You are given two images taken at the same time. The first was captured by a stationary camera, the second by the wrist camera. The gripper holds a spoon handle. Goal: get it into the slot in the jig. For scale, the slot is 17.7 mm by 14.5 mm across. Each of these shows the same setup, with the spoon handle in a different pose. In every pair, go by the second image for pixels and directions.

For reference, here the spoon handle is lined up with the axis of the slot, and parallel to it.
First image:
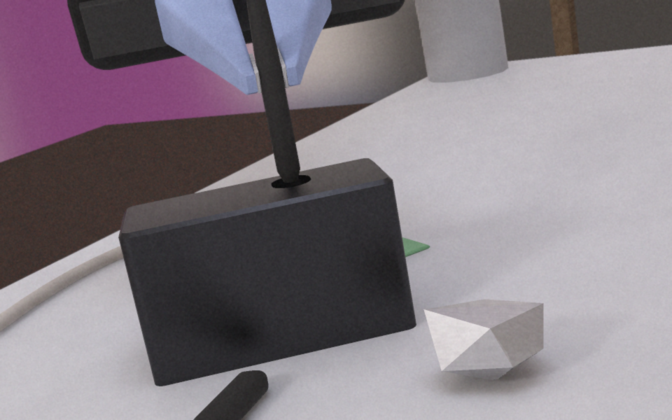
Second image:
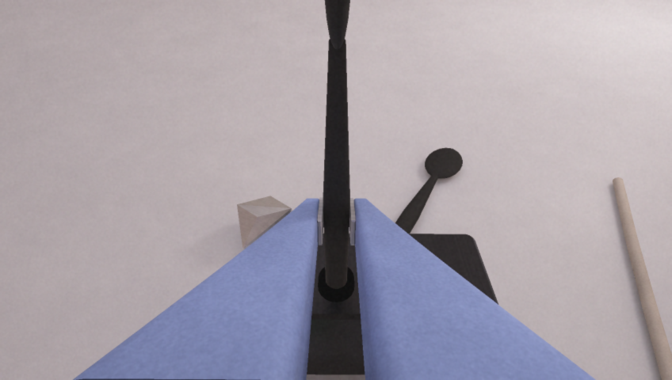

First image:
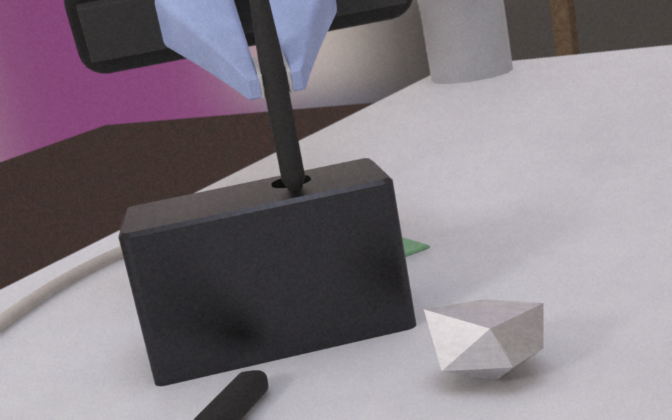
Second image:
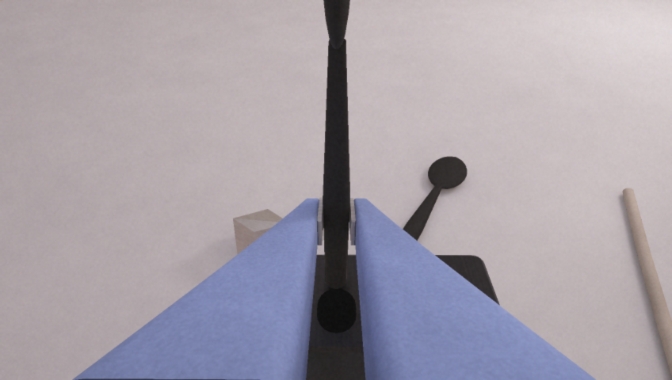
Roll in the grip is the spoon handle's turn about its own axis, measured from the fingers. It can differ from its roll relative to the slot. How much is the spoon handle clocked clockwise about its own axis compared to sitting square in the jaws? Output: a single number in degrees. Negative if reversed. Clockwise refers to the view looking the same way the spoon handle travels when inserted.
+3.0
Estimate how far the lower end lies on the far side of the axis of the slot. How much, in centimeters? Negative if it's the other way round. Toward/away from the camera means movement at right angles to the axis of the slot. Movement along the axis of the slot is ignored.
+1.21
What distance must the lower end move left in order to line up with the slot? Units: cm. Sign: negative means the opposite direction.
-0.02
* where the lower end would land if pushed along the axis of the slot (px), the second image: (336, 281)

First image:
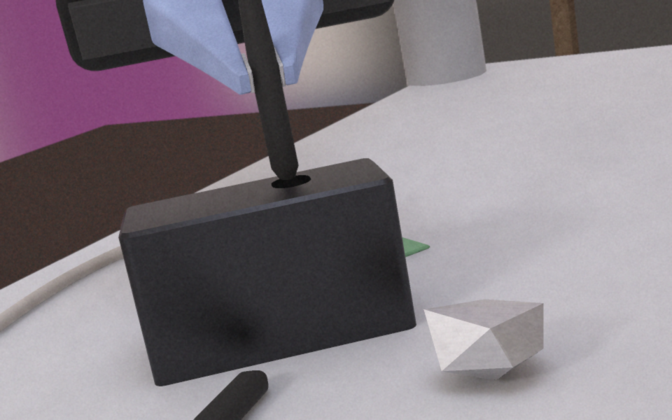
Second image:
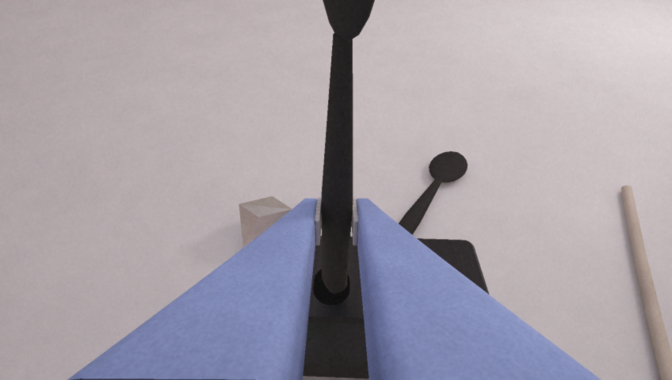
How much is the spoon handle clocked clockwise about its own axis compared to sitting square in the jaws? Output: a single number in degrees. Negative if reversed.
-25.6
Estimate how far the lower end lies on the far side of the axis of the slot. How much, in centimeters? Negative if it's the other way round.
-0.16
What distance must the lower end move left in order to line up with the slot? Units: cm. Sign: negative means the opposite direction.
+0.09
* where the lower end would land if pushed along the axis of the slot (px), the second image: (334, 288)

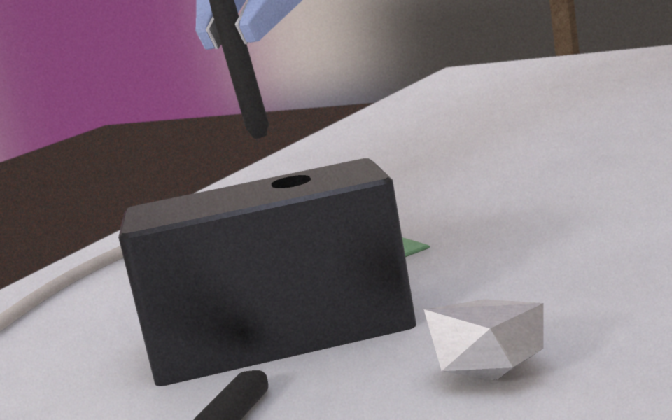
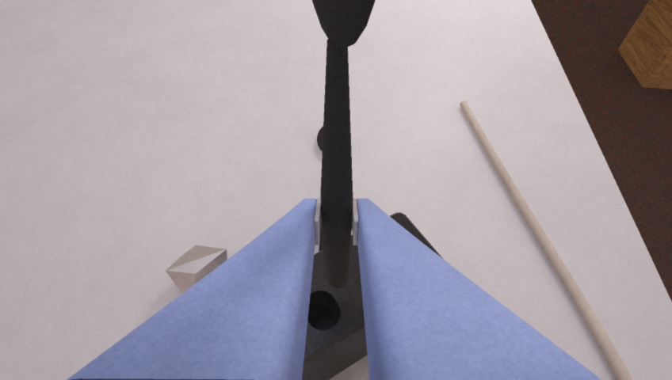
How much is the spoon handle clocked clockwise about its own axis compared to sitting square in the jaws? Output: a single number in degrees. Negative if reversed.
-30.1
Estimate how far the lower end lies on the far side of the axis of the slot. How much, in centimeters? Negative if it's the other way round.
+0.37
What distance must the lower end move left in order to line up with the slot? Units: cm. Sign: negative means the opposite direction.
+0.69
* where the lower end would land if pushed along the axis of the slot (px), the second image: (336, 299)

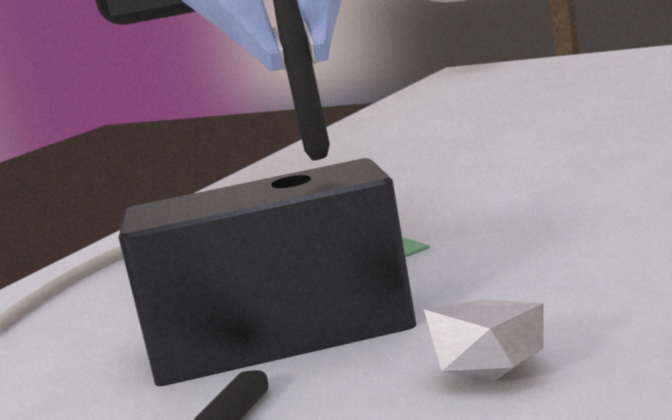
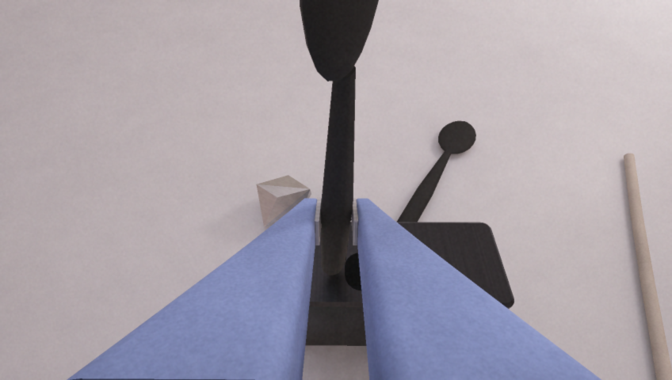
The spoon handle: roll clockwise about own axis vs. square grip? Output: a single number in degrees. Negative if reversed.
+28.8
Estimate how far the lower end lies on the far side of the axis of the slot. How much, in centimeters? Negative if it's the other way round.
-0.17
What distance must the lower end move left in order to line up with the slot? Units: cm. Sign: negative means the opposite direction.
-1.18
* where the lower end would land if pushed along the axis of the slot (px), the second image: (333, 272)
